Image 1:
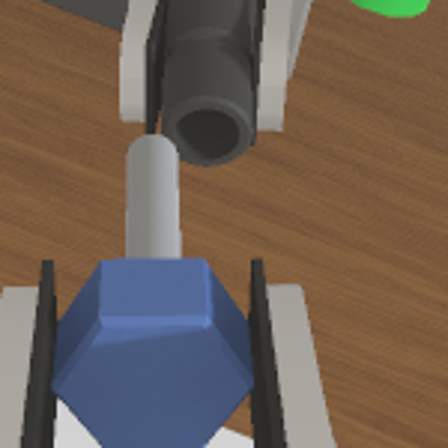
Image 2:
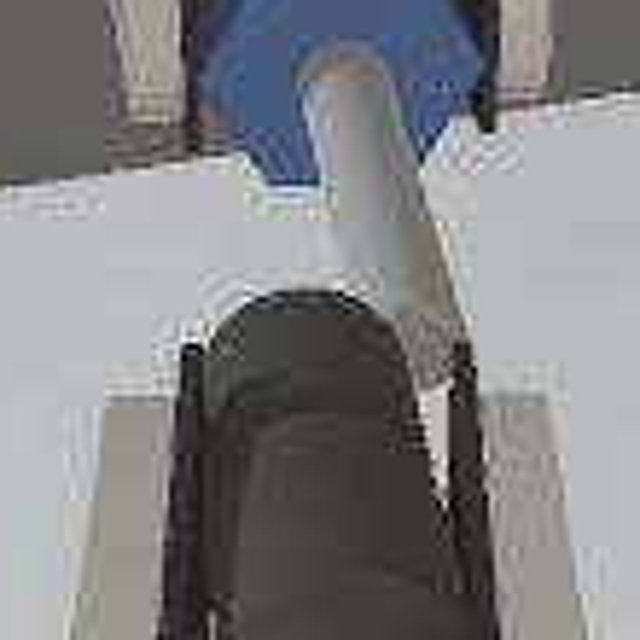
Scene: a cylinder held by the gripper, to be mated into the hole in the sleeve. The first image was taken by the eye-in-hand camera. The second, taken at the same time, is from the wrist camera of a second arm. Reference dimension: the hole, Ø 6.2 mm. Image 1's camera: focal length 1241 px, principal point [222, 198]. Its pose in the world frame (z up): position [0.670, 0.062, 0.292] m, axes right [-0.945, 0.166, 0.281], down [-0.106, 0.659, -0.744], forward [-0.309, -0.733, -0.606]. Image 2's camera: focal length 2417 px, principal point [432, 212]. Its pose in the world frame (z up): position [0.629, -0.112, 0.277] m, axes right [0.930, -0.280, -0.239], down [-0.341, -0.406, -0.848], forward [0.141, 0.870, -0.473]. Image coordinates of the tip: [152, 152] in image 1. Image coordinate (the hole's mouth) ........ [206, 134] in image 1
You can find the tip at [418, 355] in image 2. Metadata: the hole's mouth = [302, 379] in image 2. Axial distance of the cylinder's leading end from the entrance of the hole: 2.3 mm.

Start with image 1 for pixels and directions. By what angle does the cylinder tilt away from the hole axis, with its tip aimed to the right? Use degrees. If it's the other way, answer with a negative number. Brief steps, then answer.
Tip at [152, 152]
30 mm back along its center line: [153, 374]
If it were straight, that would be at [136, 417]
The difference has a component of 16.6 px to the right
At about 13.6 px/mm, that's 16.6 / 13.6 = 1.2 mm
Its back end leans asin(1.2 / 30) = 2° that way, so its tip points to the left
=> -2
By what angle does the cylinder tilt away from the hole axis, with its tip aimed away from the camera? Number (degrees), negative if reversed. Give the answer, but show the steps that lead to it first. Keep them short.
Tip at [152, 152]
30 mm back along its center line: [153, 374]
If it were straight, that would be at [136, 417]
The difference has a component of 39.0 px nearer to the camera
At about 8.37 px/mm, that's 39.0 / 8.37 = 4.7 mm
Its back end leans asin(4.7 / 30) = 9° that way, so its tip points further from the camera
=> 9
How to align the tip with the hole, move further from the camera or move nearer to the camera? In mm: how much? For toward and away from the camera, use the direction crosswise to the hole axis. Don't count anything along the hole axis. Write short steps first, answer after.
Image 1: tip at [152, 152], hole at [206, 134]
Image 2: tip at [418, 355], hole at [302, 379]
Let g be the gap along the axis, d the offset away from image 1's camera, and s the offset to the right in image 1
s ≈ -5.0 mm
In image 1 it looks 1.7 mm out along the axis: 0.65 g + 0.76 d + 0.03 s = 1.7
In image 2 it looks 0.2 mm out along the axis: 0.46 g - 0.88 d + 0.09 s = 0.2
Solving: g = 2.3 mm, d = 0.5 mm
=> nearer, 0.5 mm
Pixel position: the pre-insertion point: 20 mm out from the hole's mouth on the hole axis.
[204, 293]
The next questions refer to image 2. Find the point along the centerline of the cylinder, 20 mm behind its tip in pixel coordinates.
[354, 120]
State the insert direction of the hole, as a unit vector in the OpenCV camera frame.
[0.12, 0.39, -0.91]
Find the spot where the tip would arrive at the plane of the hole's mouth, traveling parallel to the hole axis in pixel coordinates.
[424, 379]
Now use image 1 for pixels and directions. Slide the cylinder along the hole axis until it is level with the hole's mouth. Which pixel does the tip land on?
[153, 136]
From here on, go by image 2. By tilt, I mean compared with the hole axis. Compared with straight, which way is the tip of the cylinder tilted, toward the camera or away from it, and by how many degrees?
Away from the camera, 9°
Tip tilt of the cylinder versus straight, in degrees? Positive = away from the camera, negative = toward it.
+9°
